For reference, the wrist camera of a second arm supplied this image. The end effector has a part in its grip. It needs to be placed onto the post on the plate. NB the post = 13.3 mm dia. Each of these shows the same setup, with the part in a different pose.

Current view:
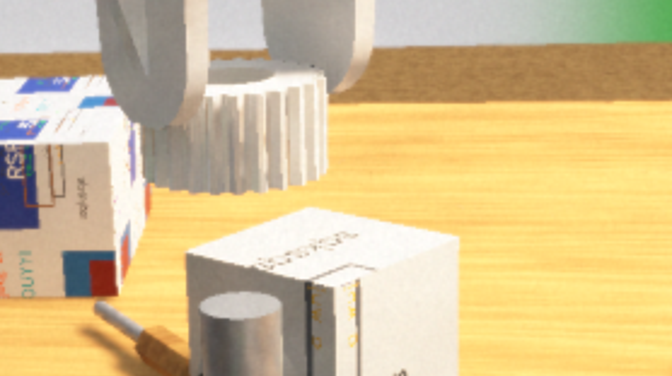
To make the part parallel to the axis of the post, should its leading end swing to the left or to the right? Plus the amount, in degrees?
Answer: 0°
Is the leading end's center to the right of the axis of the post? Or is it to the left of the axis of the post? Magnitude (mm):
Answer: 0.1 mm left
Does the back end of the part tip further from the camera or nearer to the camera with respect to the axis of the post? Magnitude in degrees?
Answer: 0°
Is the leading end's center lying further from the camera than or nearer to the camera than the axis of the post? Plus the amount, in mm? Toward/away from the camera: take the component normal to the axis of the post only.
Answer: 0.1 mm nearer

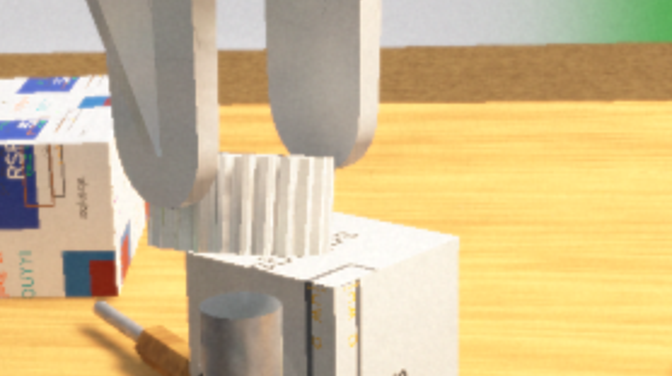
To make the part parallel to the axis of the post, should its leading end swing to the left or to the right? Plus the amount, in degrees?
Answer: 5° right
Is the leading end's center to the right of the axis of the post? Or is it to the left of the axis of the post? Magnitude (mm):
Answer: 0.0 mm
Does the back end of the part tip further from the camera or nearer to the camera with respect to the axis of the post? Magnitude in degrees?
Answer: 13° further
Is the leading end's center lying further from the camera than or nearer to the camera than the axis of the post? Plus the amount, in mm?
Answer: 0.1 mm further

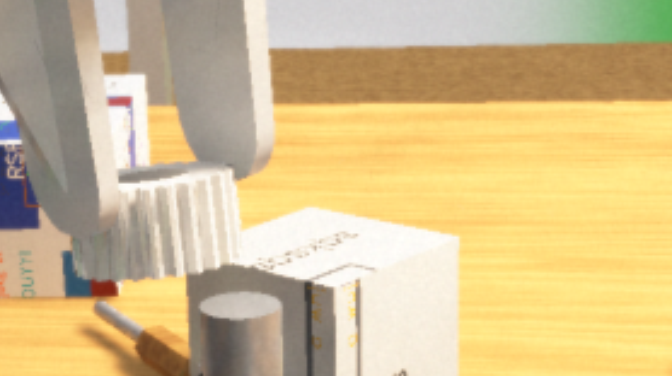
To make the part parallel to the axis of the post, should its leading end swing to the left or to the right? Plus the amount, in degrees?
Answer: 4° left
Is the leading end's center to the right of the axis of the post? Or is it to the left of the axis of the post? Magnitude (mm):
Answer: 13.3 mm left
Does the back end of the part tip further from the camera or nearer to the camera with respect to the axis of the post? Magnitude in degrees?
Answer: 6° further
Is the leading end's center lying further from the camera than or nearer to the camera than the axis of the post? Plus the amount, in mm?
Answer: 17.9 mm further
